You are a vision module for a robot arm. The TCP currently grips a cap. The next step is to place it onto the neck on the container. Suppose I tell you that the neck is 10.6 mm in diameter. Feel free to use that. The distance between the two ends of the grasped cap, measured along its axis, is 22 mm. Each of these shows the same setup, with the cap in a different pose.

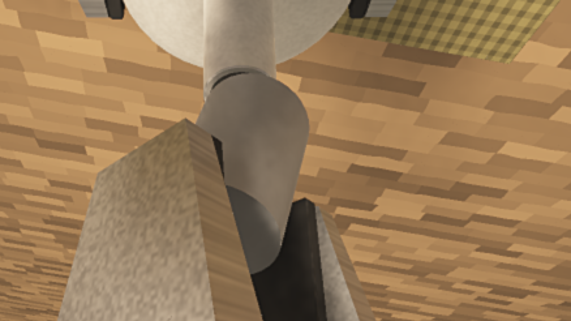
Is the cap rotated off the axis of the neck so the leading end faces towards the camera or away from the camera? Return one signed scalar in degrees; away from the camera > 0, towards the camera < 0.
17

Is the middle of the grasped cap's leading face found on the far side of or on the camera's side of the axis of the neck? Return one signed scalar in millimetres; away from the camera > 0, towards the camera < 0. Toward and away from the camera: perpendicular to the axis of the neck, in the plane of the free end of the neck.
0.9

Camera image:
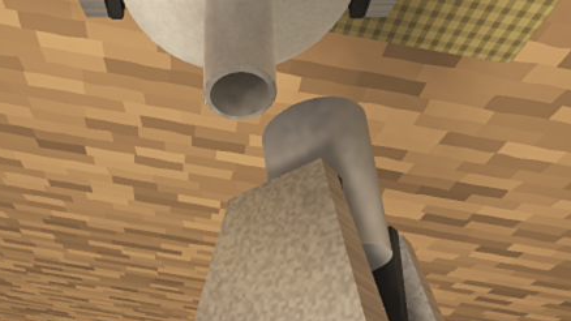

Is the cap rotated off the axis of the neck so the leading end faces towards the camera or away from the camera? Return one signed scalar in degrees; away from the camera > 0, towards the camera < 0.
-5

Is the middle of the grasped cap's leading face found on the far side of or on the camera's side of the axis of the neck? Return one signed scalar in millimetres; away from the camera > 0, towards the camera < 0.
5.6

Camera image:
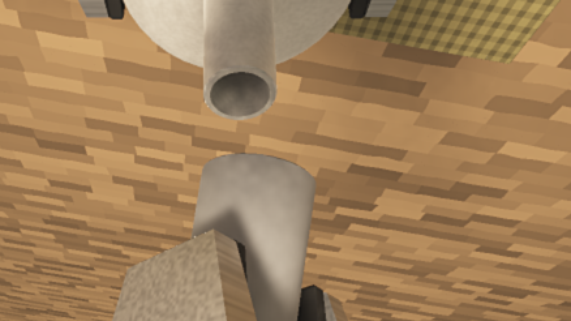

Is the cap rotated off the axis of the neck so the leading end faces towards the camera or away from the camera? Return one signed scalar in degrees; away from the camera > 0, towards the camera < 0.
-11

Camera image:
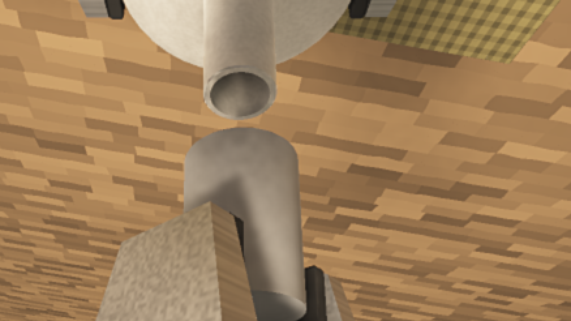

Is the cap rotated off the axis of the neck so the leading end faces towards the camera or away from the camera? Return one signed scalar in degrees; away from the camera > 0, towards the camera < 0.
0

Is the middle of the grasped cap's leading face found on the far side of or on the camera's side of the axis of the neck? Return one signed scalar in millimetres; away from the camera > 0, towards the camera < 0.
0.0

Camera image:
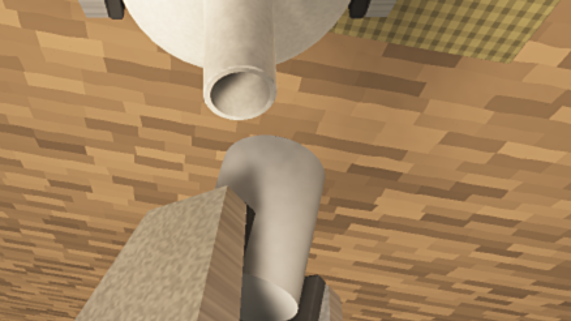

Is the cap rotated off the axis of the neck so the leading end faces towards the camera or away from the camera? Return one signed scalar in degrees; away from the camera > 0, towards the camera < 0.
5

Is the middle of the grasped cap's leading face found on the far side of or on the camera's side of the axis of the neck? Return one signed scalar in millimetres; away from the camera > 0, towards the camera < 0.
6.5
